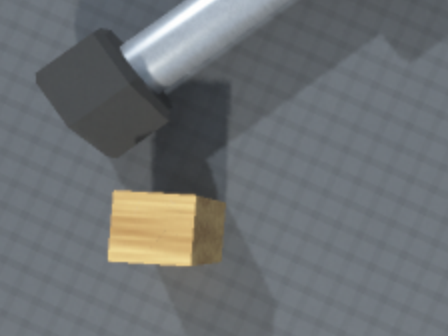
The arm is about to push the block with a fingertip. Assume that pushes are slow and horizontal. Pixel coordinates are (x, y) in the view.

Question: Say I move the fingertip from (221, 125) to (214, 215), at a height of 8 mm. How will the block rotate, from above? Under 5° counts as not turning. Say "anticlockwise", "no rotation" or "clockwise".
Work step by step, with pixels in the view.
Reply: In the view, it goes mostly down.
The center of mass is at (172, 229). Projected to the push's height, it's at (183, 229).
The push's line passes right of the center of mass.
Pushing down, right of the center of mass, turns it clockwise.
Answer: clockwise
